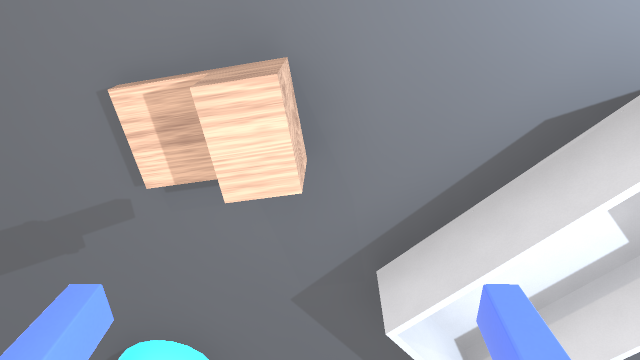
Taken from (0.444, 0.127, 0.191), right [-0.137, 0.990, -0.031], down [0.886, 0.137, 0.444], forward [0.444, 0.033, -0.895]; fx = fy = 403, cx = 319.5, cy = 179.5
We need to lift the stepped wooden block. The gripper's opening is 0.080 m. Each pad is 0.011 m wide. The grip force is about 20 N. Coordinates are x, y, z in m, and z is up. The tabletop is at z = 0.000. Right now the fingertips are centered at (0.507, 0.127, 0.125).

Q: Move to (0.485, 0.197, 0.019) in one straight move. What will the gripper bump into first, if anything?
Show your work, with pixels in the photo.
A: Path of the gripper's tip: (290, 303) to (480, 109)
Height above the table: 0.125 m to 0.019 m
Nothing is in the way.
Answer: Nothing

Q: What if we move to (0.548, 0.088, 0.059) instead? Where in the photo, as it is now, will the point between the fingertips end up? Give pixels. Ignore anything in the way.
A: (198, 250)

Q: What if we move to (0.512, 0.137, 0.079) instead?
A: (333, 218)
